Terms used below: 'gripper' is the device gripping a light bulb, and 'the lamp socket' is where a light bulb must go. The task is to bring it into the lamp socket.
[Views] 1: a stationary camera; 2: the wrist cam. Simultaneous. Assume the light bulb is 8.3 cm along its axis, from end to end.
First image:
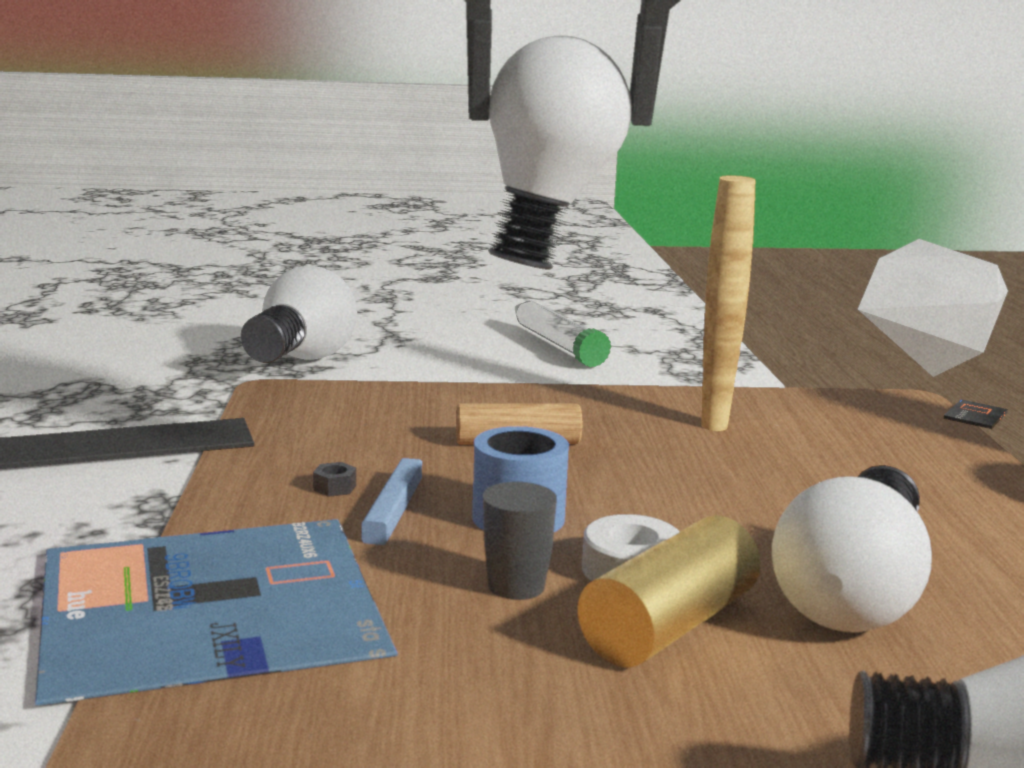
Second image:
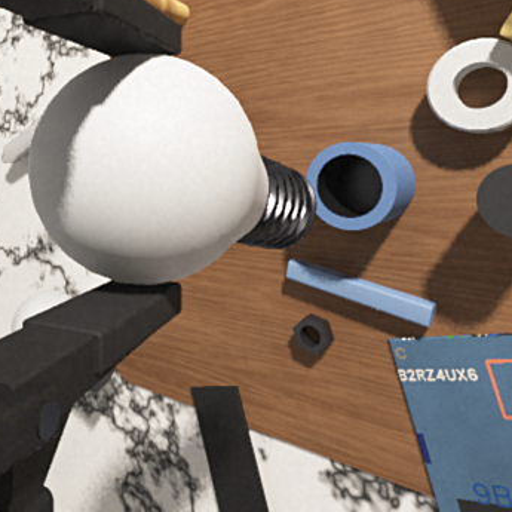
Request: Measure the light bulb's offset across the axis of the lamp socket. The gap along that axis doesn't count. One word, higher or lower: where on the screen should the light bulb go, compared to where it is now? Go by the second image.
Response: higher
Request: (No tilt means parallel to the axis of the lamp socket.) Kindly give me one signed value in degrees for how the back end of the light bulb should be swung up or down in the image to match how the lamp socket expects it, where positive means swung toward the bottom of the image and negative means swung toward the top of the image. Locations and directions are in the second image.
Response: +14°
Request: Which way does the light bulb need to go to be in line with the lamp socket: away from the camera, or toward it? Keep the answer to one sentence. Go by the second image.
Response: It needs to go away from the camera.
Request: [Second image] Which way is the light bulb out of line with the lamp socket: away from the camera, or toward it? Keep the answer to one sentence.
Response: It is out of line toward the camera.
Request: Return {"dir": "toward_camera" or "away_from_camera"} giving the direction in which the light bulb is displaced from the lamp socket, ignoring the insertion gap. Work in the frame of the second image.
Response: {"dir": "toward_camera"}
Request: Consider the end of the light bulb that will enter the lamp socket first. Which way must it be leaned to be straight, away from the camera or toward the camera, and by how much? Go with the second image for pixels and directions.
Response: Away from the camera, 5°
